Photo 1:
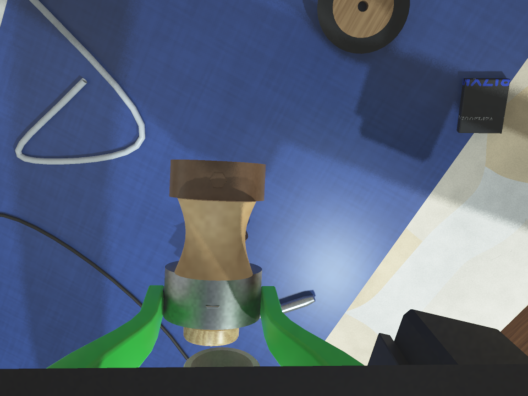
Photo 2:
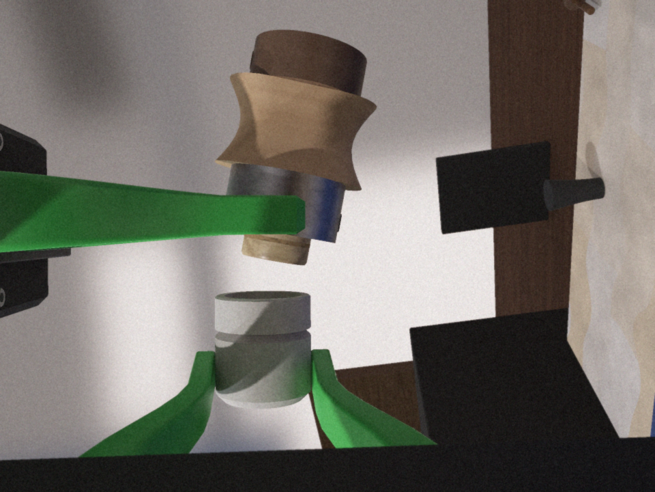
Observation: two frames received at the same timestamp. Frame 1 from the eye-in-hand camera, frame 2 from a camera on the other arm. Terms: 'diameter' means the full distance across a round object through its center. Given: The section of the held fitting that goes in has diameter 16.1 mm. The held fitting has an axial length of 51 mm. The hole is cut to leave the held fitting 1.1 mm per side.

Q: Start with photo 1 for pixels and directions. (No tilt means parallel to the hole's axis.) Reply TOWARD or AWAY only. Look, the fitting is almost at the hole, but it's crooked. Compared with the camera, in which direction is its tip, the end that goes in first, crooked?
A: TOWARD
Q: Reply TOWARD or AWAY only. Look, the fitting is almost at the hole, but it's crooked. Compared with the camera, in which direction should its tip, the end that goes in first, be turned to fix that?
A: AWAY
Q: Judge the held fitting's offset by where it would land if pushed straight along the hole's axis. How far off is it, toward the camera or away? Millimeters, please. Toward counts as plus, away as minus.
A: -2.7 mm
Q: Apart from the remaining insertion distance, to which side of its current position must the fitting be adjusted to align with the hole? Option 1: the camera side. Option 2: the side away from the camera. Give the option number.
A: 1
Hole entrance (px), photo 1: (222, 366)
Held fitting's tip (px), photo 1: (211, 336)
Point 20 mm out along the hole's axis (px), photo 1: (224, 303)
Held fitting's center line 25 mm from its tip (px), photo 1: (214, 251)
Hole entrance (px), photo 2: (263, 294)
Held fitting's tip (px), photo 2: (273, 259)
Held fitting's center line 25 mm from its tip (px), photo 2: (292, 157)
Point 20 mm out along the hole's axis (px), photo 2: (262, 209)
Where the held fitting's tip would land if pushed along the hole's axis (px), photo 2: (273, 293)
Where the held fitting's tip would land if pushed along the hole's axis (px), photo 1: (210, 361)
